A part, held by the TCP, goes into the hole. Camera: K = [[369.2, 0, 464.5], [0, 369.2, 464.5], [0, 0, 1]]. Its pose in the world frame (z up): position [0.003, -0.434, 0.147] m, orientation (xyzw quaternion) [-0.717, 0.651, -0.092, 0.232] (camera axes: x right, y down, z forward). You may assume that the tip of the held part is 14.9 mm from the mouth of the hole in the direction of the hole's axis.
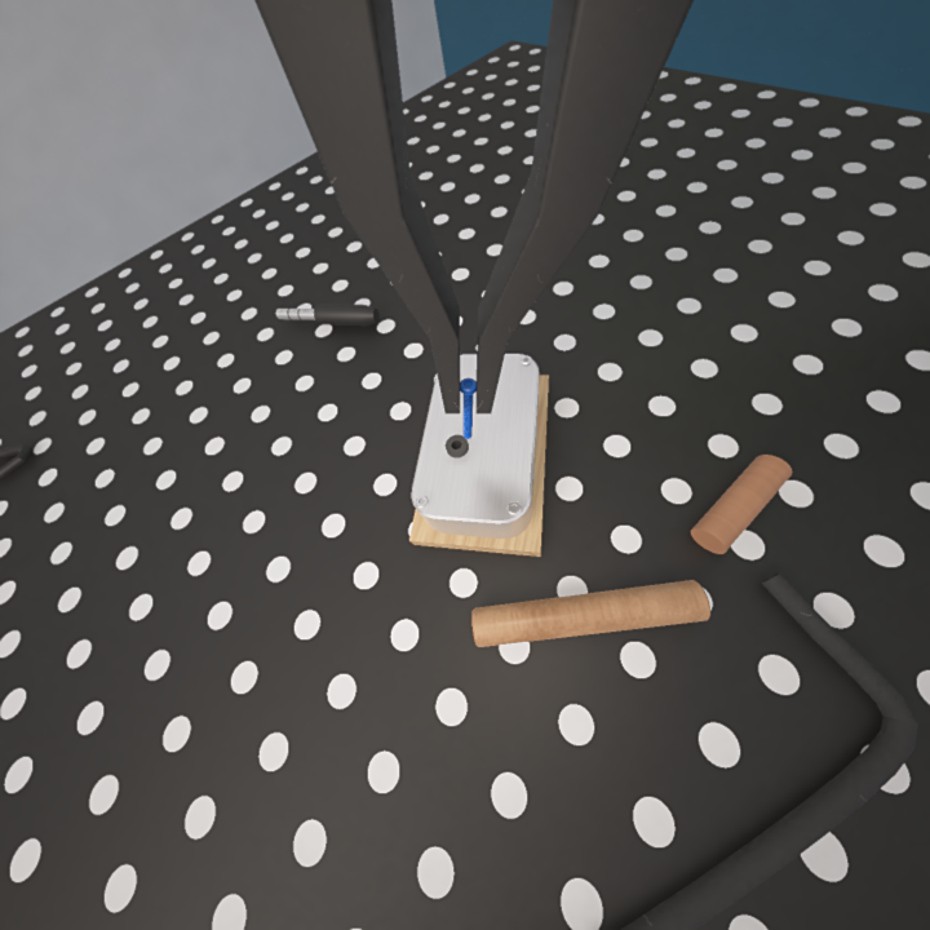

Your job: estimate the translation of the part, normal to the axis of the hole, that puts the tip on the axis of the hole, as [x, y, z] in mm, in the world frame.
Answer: [4.9, 7.5, 0.0]

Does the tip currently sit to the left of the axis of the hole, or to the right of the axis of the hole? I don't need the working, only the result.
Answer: Right

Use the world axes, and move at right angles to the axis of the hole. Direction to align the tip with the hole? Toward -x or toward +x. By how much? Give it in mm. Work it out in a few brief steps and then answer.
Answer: Move to the right ≈ -4.8 mm, along [0.41, -0.91, 0.00]
Move away from the viewer ≈ 7.6 mm, along [0.91, 0.41, 0.00]
x: -4.8 × 0.41 + 7.6 × 0.91 = 4.9 mm
=> 4.9 mm +x

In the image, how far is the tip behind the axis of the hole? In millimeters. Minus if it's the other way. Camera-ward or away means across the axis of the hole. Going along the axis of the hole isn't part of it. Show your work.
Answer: Tip at (467, 435), hole at (456, 444)
Gap along the axis ≈ 14.9 mm
Pushed straight in, it lands at (474, 456)
Its miss has a component of 17.5 px toward the viewer
Scale that way ≈ 2.3 px/mm
Offset = 17.5 / 2.3 = 7.6 mm
=> -7.6

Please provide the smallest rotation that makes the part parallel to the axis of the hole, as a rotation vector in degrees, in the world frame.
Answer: [-10, -2, 0]

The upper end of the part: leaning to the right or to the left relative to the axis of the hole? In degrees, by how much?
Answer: 10° right

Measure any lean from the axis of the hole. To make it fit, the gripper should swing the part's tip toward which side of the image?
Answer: Right

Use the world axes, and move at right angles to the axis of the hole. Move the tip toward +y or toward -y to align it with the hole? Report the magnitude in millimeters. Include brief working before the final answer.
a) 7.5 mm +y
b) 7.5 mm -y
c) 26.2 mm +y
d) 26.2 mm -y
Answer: Move to the right ≈ -4.8 mm, along [0.41, -0.91, 0.00]
Move away from the viewer ≈ 7.6 mm, along [0.91, 0.41, 0.00]
y: -4.8 × -0.91 + 7.6 × 0.41 = 7.5 mm
=> a
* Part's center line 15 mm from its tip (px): (468, 407)
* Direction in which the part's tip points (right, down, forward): [0.00, 0.48, 0.88]
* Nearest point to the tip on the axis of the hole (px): (448, 422)
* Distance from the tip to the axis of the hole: 9.0 mm
